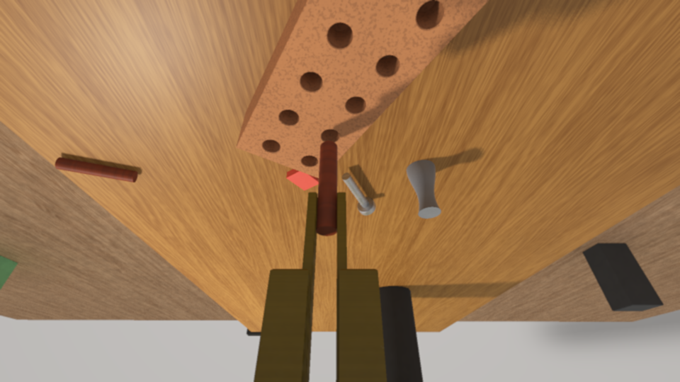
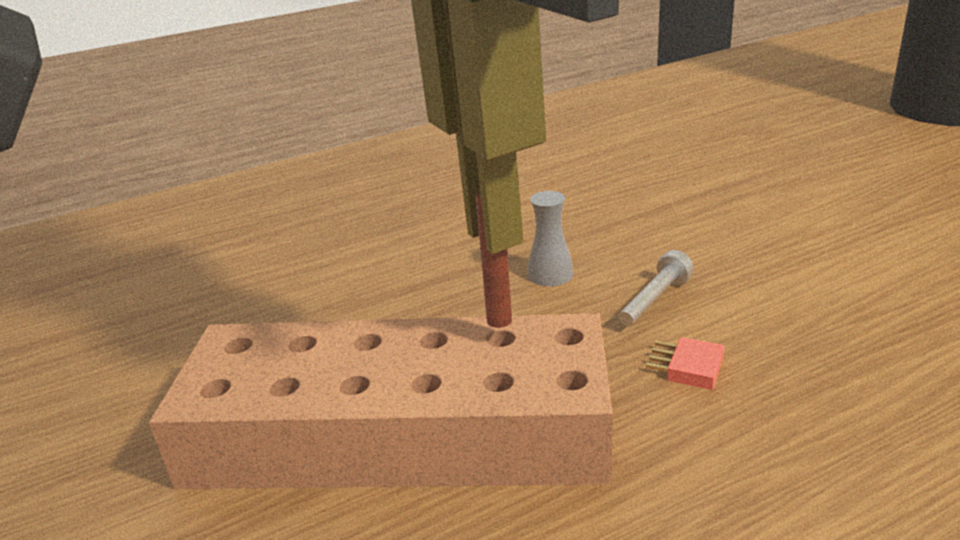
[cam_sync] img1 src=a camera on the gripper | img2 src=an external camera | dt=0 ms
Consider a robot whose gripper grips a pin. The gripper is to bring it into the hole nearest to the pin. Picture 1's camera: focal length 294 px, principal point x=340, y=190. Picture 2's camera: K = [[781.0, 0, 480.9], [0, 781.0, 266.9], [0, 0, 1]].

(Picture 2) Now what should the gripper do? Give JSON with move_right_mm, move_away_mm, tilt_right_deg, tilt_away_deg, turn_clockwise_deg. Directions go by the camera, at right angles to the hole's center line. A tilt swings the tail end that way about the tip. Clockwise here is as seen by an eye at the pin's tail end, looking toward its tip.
{"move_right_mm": 0.0, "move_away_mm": 0.8, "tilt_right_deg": 0, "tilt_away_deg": 0, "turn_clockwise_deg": 0}
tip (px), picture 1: x=328, y=147
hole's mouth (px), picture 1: x=330, y=136
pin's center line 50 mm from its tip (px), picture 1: x=326, y=231
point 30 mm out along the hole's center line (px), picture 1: x=329, y=179
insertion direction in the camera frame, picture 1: [0.00, -0.82, 0.58]
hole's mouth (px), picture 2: x=500, y=337
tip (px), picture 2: x=499, y=320
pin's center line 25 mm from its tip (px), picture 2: x=494, y=259
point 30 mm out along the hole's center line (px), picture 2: x=495, y=266
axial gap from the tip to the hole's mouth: 8.2 mm
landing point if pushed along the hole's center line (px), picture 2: x=500, y=339
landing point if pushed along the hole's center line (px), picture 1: x=329, y=136
